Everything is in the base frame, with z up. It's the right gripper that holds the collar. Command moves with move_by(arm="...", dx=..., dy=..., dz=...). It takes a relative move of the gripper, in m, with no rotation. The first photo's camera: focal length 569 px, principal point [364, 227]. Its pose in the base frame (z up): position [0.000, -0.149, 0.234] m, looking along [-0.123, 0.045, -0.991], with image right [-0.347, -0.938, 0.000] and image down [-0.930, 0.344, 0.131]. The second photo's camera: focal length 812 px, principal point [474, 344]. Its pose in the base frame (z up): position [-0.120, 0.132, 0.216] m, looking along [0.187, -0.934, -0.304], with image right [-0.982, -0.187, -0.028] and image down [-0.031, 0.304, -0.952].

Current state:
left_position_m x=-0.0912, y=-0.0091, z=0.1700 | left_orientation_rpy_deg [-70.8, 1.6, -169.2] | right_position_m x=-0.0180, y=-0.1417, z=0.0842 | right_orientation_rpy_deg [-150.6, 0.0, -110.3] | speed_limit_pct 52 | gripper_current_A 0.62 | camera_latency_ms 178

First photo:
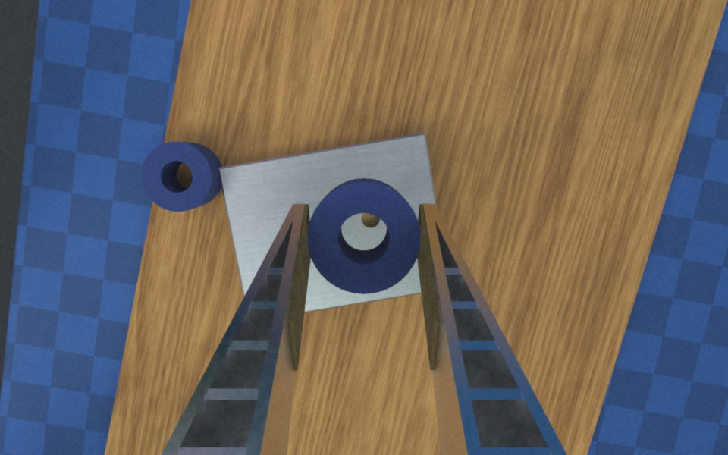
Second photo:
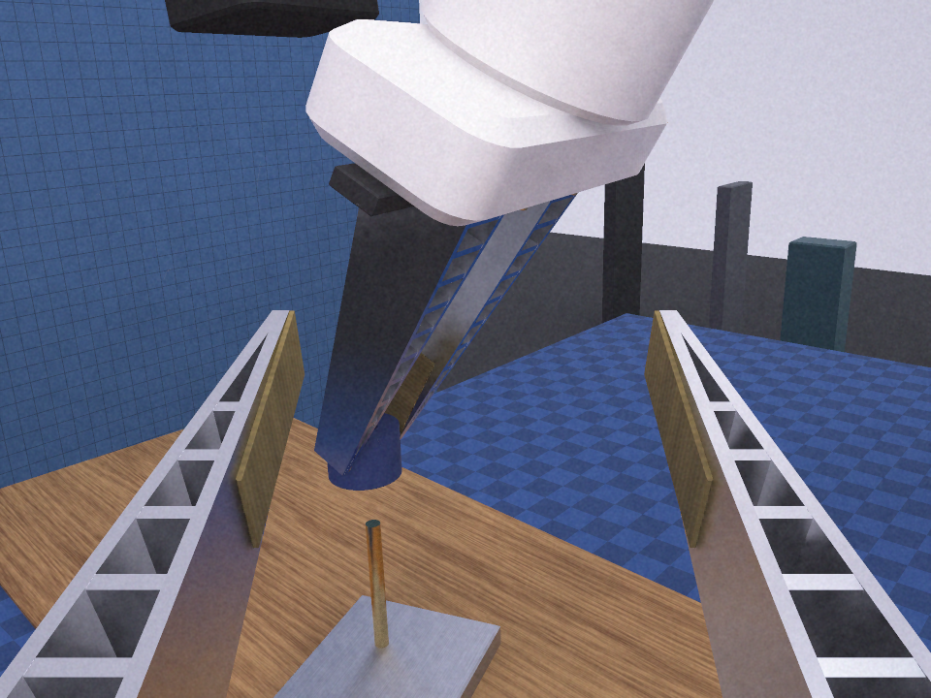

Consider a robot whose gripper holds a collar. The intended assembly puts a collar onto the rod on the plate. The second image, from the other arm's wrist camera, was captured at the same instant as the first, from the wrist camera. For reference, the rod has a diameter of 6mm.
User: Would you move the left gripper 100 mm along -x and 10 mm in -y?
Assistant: move_by(arm="left", dx=-0.1000, dy=-0.0100, dz=0.0000)
